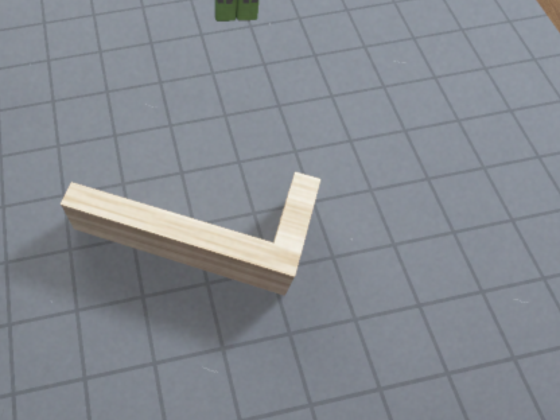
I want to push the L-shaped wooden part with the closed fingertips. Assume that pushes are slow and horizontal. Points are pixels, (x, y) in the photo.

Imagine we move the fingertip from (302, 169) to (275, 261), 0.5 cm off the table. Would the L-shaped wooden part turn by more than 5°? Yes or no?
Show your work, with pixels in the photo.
In the photo, it goes mostly down.
The center of mass is at (208, 235). Projected to the push's height, it's at (208, 242).
The push's line passes right of the center of mass.
Pushing down, right of the center of mass, turns it clockwise.
Answer: Yes
